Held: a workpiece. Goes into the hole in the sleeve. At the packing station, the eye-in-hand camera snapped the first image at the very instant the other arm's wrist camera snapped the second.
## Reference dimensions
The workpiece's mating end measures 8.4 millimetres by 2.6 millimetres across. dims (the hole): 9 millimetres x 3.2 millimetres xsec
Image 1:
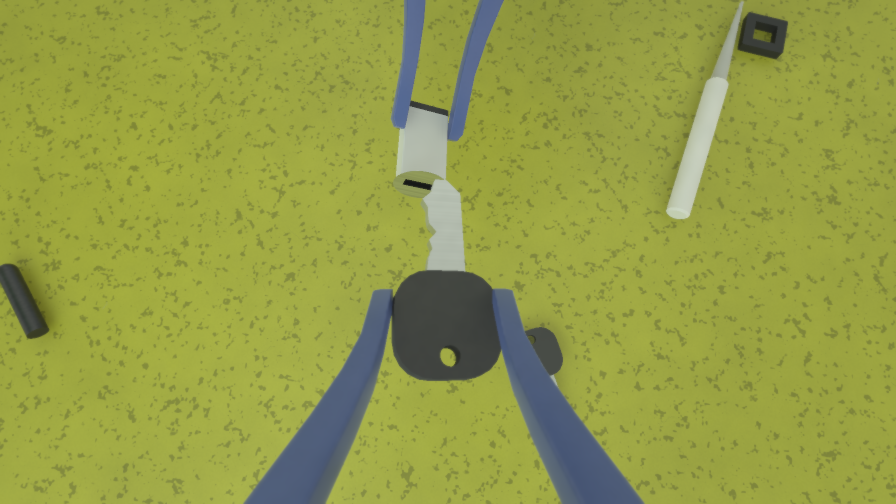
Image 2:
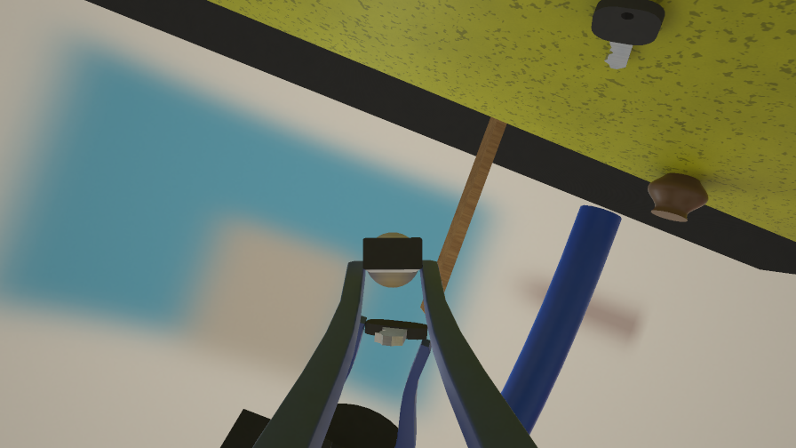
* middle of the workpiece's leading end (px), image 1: [439, 182]
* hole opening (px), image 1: [420, 185]
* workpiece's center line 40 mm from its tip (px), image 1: [448, 368]
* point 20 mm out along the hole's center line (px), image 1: [415, 254]
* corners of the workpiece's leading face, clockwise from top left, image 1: [435, 179], [446, 180], [443, 185], [432, 184]
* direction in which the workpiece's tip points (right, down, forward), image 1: [-0.05, -0.94, 0.34]
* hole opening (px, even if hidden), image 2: [392, 259]
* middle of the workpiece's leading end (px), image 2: [387, 340]
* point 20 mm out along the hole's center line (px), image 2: [392, 263]
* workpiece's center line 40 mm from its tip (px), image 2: [398, 326]
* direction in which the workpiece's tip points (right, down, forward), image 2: [-0.08, -0.13, -0.99]
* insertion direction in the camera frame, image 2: [0.01, -0.13, -0.99]
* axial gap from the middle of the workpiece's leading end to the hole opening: 11 mm
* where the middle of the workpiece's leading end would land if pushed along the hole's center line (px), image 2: [386, 346]
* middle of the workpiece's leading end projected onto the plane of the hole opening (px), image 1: [441, 139]

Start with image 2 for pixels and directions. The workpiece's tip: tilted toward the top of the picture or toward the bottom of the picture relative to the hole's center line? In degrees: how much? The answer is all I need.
down, 1°

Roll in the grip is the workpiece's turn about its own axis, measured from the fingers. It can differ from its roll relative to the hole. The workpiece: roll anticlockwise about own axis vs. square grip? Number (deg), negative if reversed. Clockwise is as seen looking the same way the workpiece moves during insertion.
-14

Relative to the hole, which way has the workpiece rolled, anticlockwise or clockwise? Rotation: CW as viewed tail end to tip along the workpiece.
anticlockwise

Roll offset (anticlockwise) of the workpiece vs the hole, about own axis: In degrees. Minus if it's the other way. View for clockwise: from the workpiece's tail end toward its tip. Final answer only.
6

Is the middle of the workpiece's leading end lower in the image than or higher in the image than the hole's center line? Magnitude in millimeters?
lower, 22 mm

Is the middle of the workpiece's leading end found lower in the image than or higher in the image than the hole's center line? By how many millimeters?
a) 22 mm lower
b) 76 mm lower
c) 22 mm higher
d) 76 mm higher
a
